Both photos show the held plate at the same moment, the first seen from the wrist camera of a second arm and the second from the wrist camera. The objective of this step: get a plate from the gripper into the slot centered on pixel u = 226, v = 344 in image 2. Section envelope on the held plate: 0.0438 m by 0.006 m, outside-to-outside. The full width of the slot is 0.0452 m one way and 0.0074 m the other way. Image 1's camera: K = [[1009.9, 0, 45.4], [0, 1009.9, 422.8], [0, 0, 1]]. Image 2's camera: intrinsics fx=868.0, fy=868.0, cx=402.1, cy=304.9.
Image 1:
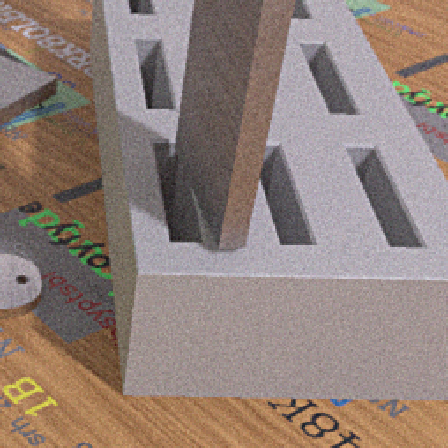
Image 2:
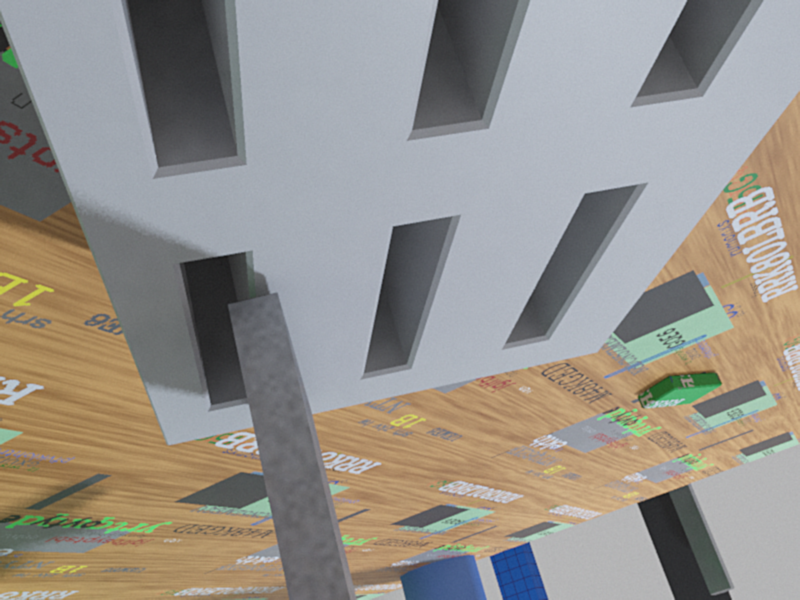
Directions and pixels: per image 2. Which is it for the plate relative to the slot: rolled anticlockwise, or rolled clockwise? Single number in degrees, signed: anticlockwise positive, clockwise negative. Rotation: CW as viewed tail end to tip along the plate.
7
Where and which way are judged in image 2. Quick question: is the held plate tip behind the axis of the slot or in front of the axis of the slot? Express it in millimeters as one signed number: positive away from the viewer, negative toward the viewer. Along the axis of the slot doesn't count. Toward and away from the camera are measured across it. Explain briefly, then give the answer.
Image 2: tip at (276, 365), slot at (226, 344)
Image 1: tip at (207, 195), slot at (176, 187)
Let g be the gap along the axis, d the offset away from image 2's camera, and s the offset to the right in image 2
s ≈ 6.0 mm
In image 2 it looks 4.2 mm out along the axis: 0.91 g + 0.42 d - 0.01 s = 4.2
In image 1 it looks -1.0 mm out along the axis: 0.86 g - 0.49 d + 0.11 s = -1.0
Solving: g = 1.7 mm, d = 6.4 mm
Answer: 6.4
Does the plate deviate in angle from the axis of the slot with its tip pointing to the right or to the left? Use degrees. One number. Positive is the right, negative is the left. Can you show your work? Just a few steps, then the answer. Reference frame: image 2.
Tip at (276, 365)
30 mm back along its center line: (324, 578)
If it were straight, that would be at (324, 578)
The difference has a component of 0.0 px to the left
At about 8.0 px/mm, that's 0.0 / 8.0 = 0.0 mm
Its tail end leans asin(0.0 / 30) = 0° that way
Answer: 0
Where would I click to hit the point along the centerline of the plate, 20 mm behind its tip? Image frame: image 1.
(220, 115)
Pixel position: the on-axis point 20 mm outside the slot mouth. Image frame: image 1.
(187, 108)
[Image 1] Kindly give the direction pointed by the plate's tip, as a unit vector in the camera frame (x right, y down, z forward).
[-0.03, 0.72, 0.69]
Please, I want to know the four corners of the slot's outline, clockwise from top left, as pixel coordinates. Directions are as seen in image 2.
(179, 266), (246, 254), (258, 399), (211, 409)
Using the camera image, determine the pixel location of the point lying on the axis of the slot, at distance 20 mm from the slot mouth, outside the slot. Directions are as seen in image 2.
(255, 488)
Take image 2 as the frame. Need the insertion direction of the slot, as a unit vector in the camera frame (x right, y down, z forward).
[-0.26, -0.87, 0.41]
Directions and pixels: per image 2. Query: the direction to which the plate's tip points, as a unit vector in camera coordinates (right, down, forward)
[-0.26, -0.87, 0.41]
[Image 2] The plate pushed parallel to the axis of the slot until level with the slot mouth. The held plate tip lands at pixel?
(273, 354)
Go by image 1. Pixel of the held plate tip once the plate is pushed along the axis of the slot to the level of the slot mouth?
(206, 201)
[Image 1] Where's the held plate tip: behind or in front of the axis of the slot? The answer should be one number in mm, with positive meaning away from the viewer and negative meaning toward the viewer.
-4.9
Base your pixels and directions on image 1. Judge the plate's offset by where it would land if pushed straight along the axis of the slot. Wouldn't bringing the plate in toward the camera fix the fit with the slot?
No
